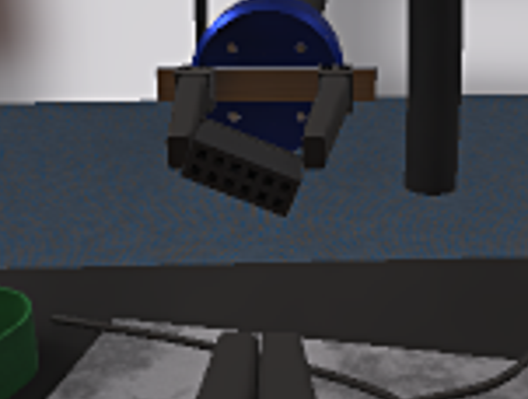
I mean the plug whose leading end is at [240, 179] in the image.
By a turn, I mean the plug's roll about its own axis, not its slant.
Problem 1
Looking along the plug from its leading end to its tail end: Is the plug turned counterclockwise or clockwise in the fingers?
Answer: Clockwise
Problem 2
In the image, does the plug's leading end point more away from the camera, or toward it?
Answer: Toward
